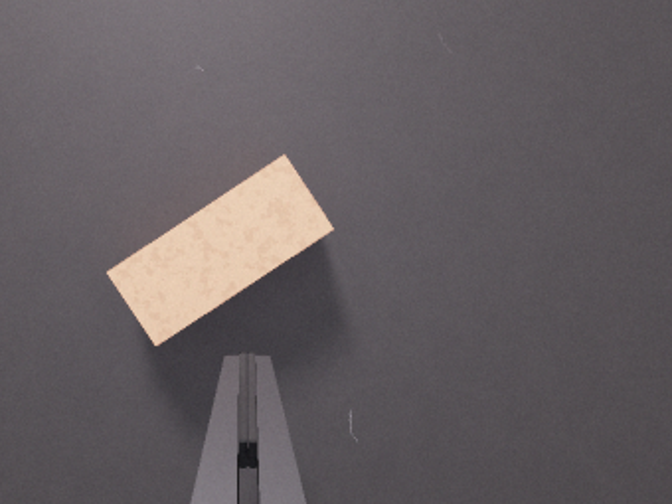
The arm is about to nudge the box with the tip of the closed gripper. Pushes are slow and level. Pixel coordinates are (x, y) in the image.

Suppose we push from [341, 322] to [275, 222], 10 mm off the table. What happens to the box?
It slides, and turns counterclockwise by about 25° (seen from above).
